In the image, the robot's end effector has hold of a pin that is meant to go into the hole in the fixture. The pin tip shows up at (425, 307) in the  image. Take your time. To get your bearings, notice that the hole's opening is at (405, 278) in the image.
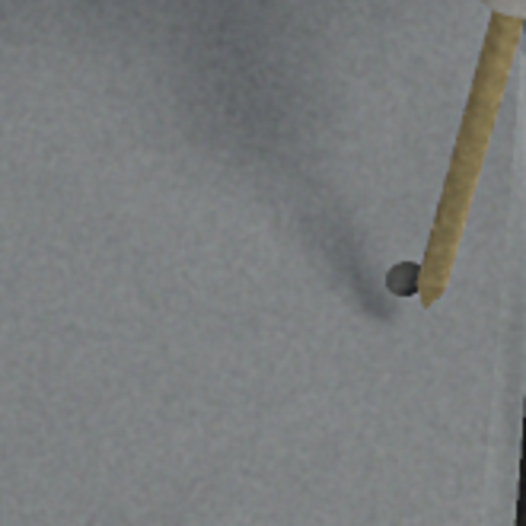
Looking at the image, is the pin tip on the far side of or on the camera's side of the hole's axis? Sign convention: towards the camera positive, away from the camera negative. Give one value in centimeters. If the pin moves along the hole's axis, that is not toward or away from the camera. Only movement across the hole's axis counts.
0.7
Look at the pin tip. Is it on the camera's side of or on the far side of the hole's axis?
Camera's side
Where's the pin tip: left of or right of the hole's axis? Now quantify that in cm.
Right, 0.1 cm
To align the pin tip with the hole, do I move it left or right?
Left
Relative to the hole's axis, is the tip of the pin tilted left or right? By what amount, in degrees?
Left, 12°
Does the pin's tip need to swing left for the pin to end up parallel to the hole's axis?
No
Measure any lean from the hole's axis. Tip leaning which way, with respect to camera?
Away from the camera.
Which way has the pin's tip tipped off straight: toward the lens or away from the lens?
Away from the lens, by 4°.
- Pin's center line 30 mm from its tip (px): (491, 73)
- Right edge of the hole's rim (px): (426, 275)
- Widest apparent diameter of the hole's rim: 41 px
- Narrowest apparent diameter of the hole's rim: 35 px
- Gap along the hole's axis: 0.7 cm
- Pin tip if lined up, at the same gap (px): (398, 224)
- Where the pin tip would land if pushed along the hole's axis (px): (431, 361)
